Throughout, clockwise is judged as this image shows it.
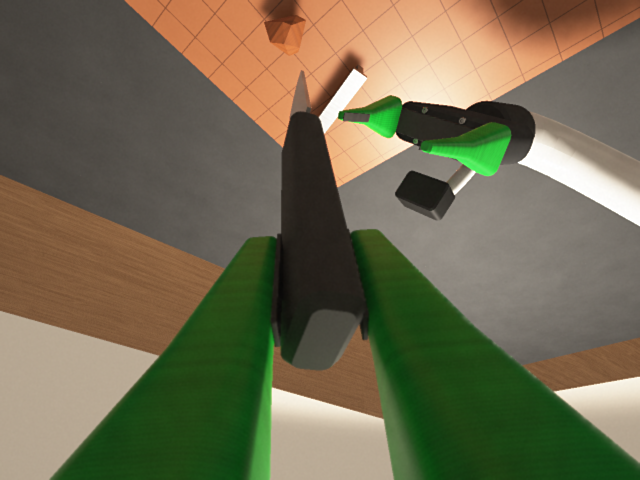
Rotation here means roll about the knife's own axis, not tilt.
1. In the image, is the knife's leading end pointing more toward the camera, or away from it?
Away
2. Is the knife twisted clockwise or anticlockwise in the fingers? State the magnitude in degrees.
Clockwise, 19°
